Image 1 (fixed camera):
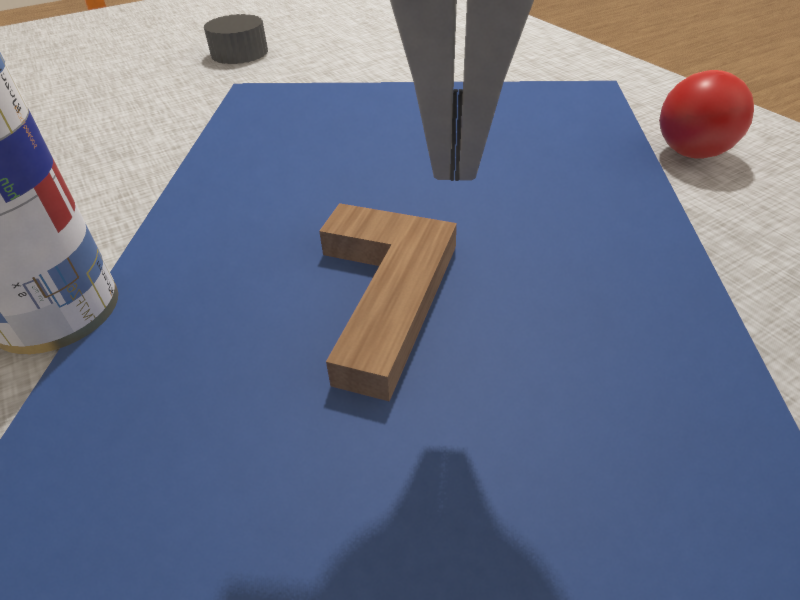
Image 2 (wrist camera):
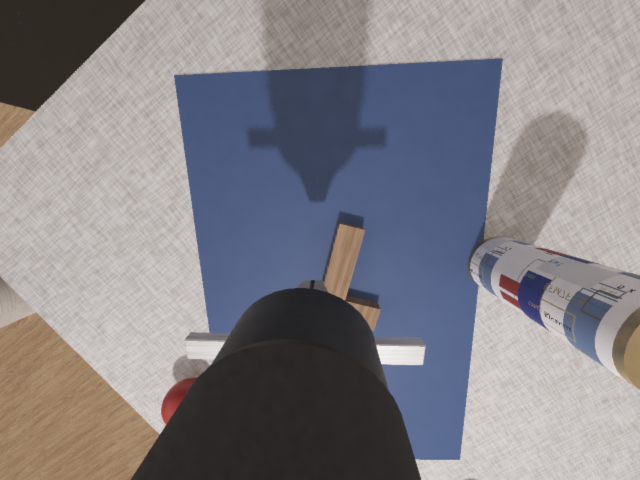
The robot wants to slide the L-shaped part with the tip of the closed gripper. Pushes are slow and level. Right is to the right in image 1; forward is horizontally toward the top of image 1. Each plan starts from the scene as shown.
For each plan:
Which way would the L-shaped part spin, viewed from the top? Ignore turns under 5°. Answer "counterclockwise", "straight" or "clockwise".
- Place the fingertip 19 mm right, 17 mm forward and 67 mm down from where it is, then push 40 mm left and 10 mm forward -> straight
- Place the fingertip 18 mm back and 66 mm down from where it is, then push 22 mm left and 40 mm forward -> clockwise
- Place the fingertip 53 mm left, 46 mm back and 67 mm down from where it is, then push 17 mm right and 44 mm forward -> straight
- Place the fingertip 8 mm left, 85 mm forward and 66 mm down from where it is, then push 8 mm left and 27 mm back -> straight
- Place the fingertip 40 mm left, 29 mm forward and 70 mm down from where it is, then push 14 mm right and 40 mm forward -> clockwise
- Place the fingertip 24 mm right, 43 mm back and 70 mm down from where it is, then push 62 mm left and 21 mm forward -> clockwise
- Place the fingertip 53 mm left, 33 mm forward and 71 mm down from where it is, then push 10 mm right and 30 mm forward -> clockwise
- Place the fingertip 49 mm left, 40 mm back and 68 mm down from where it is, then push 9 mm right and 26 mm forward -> straight
